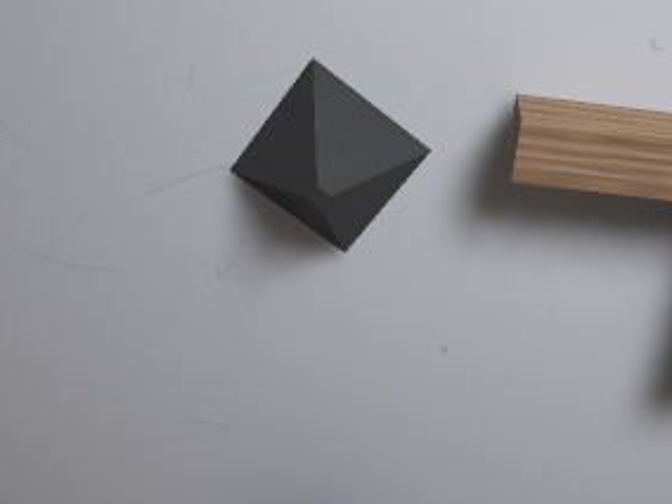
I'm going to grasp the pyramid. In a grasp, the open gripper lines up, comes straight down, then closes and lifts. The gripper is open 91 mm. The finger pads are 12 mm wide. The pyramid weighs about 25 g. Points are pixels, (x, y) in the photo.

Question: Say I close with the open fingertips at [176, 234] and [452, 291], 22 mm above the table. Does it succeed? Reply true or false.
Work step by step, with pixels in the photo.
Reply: Way in: clear.
Between the pads: nothing. They close 9 mm to the side of it.
Answer: false
